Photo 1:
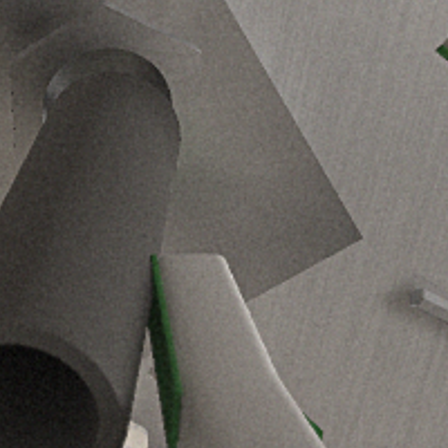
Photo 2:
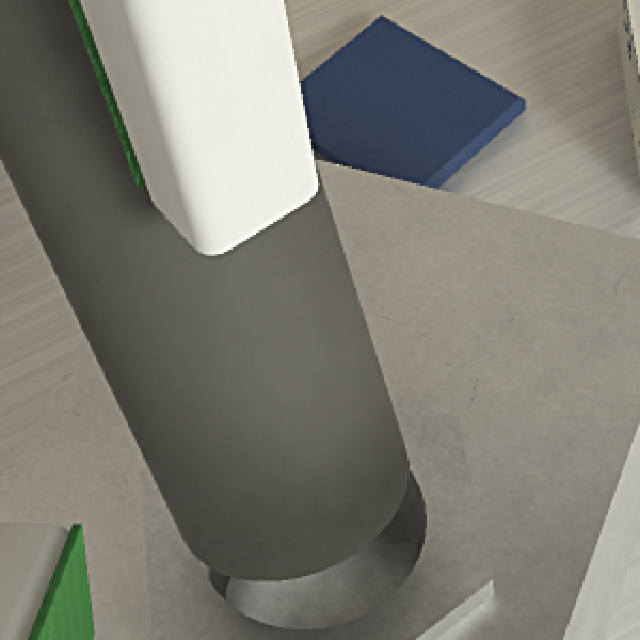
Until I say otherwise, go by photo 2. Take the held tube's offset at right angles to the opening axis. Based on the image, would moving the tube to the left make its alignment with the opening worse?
Yes
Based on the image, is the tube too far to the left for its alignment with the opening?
Yes
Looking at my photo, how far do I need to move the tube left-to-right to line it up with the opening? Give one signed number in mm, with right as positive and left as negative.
+1 mm
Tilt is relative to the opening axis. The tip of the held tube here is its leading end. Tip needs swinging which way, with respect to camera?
Away from the camera.
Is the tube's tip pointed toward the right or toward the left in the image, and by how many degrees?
Toward the right, 6°
